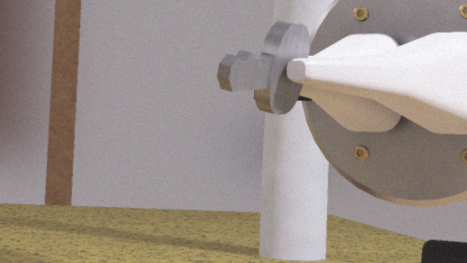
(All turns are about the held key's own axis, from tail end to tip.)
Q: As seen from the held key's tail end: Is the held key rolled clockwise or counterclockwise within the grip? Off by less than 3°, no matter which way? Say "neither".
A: Counterclockwise
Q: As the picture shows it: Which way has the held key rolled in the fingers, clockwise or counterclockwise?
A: Clockwise
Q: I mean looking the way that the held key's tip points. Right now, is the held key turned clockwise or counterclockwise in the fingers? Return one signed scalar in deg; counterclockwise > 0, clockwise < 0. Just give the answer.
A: 12
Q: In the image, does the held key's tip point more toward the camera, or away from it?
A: Toward
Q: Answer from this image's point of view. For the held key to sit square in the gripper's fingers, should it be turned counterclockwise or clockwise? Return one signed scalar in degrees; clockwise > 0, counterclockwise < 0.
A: -12
